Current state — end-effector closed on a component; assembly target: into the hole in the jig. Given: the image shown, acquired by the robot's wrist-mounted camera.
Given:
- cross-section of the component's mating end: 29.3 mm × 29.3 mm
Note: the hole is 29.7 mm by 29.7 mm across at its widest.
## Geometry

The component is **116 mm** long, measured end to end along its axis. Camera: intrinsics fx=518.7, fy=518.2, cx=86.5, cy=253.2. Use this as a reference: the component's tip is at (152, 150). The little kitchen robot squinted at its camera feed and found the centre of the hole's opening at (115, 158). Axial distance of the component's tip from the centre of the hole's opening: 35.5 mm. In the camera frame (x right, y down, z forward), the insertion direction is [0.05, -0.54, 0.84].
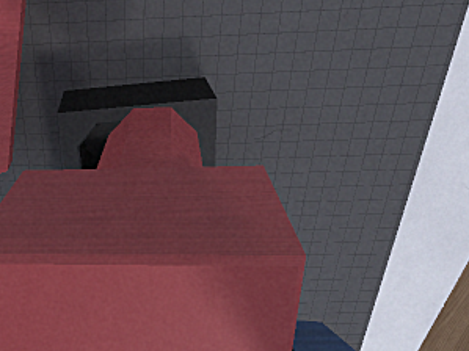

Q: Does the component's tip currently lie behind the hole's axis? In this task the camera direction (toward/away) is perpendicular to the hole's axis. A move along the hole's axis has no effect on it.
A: No
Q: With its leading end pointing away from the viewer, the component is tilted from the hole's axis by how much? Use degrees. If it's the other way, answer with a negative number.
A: 4
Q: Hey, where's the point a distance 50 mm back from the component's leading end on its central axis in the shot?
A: (147, 209)
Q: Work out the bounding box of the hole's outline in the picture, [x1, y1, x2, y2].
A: [79, 122, 151, 190]
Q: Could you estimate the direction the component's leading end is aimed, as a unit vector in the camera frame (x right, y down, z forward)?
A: [0.14, -0.48, 0.87]
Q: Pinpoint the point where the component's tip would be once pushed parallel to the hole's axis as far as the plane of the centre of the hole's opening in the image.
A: (147, 117)
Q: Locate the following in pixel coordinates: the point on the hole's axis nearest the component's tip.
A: (115, 195)
